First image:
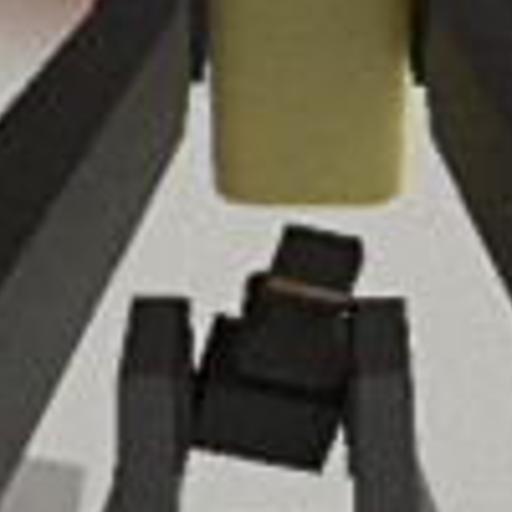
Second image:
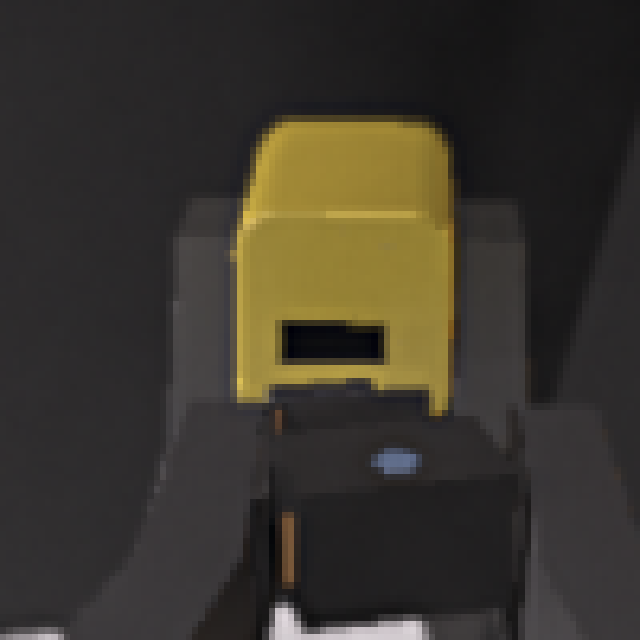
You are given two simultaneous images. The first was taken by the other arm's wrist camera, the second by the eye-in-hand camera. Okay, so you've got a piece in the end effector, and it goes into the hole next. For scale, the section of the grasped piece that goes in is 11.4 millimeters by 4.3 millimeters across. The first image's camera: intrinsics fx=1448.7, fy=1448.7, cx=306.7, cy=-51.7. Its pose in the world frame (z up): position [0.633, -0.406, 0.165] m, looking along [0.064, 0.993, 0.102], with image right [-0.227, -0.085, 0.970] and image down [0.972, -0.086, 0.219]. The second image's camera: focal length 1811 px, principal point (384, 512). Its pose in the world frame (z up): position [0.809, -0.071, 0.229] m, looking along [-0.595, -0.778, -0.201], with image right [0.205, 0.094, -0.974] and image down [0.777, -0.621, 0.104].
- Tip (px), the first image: (325, 239)
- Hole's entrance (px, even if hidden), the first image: (318, 157)
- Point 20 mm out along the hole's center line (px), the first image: (317, 271)
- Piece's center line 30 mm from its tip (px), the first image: (268, 391)
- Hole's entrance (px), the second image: (332, 343)
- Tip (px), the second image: (317, 399)
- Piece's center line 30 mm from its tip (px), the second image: (389, 519)
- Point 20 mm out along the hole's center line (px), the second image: (325, 412)
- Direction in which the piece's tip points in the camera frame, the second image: [-0.26, -0.43, 0.87]
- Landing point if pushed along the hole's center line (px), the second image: (322, 355)
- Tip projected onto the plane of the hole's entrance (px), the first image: (326, 164)
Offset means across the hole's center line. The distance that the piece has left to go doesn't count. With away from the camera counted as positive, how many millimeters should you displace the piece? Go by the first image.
1.5 mm
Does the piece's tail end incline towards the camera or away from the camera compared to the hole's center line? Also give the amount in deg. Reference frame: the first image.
Away, 0.1°
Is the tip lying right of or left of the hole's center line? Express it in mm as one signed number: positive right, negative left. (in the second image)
-1.0
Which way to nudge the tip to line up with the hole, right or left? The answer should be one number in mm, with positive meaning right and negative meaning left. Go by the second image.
1.0
